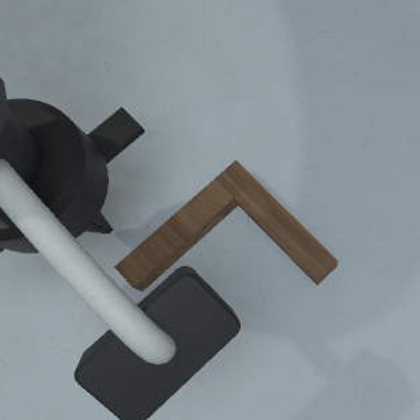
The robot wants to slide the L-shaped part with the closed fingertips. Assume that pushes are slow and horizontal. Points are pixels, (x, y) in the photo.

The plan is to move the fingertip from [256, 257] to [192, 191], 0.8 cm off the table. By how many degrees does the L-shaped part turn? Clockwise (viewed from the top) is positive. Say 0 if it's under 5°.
0
